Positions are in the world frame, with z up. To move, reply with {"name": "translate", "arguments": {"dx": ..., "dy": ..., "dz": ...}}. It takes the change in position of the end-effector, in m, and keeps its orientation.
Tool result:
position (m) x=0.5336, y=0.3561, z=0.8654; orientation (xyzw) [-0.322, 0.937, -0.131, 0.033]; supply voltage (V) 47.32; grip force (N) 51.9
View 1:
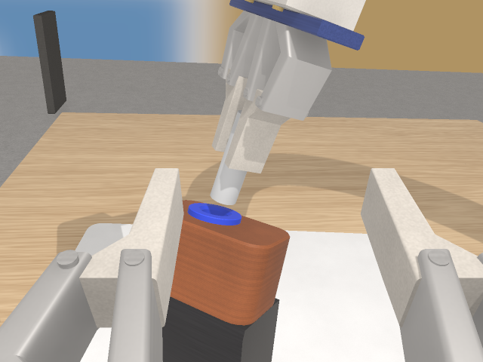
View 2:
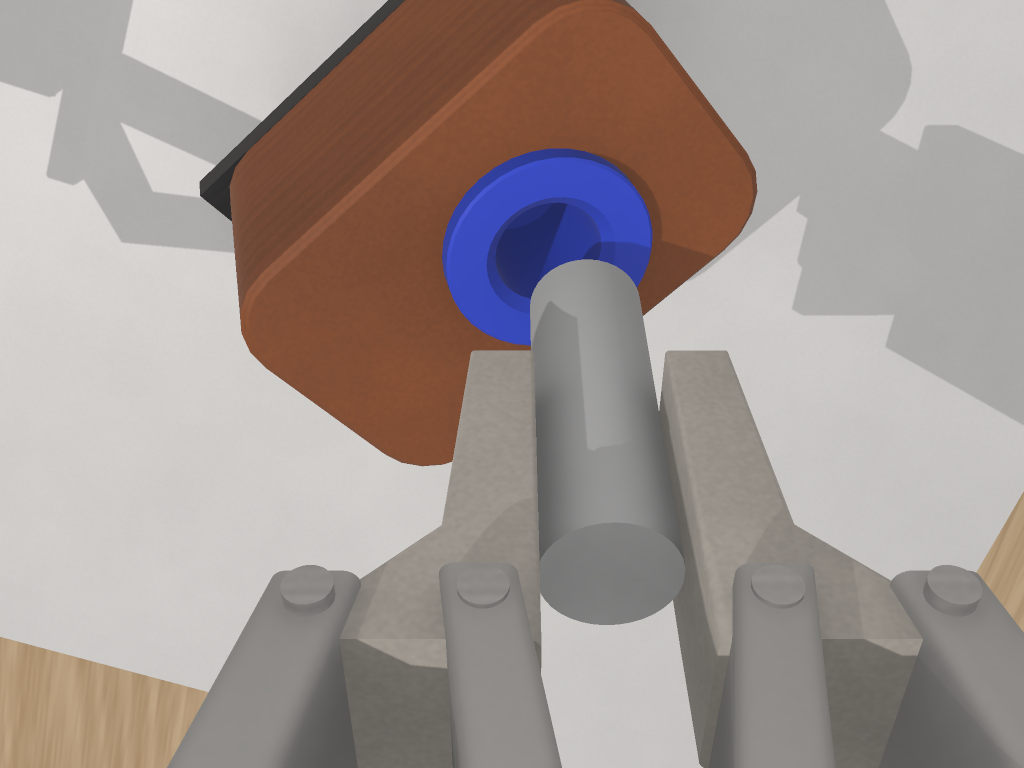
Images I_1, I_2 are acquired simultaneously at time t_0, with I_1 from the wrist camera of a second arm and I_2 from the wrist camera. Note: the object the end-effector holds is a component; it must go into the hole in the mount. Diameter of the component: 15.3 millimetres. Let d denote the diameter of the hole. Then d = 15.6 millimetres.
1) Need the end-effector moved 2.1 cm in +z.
{"name": "translate", "arguments": {"dx": 0.0000, "dy": 0.0000, "dz": 0.0210}}
